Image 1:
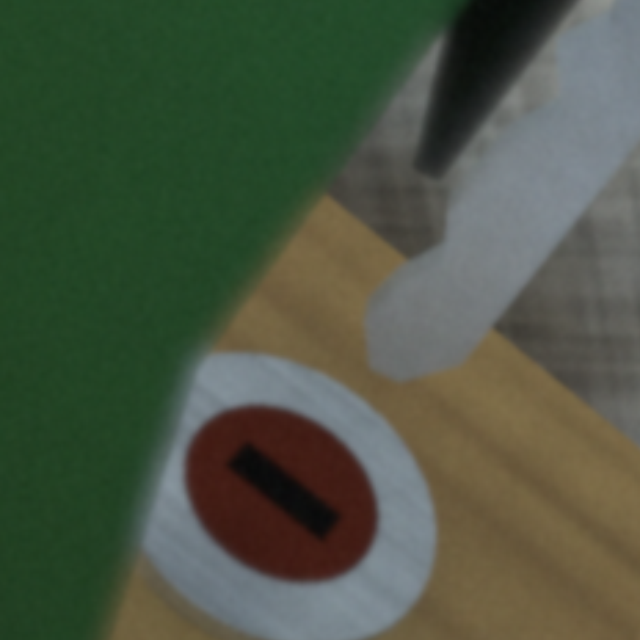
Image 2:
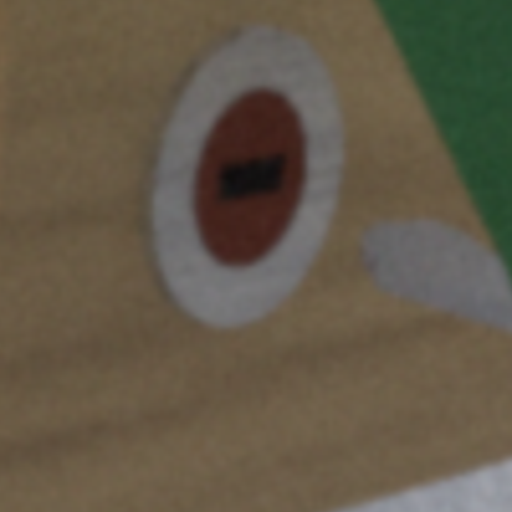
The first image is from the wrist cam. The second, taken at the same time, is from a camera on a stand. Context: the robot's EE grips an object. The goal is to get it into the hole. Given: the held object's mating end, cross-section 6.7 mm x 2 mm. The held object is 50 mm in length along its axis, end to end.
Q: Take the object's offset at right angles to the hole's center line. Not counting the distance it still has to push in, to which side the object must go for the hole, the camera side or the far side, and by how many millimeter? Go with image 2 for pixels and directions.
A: To the camera side, 0.7 mm.
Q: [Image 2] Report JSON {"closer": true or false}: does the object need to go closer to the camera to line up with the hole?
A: {"closer": true}
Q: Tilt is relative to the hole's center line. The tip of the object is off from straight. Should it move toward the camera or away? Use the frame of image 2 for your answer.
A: away
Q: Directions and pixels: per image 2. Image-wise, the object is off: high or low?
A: Low
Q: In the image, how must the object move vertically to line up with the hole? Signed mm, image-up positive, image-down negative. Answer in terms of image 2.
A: +2.4 mm
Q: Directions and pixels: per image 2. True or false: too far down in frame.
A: True
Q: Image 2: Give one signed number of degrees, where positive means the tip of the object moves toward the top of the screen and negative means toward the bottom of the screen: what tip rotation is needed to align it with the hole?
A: -3
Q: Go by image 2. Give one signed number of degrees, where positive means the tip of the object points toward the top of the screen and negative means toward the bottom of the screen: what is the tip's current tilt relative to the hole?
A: 3
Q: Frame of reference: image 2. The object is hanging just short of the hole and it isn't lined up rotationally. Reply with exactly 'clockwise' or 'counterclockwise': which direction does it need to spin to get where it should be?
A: clockwise
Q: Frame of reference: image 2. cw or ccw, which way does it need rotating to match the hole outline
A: cw
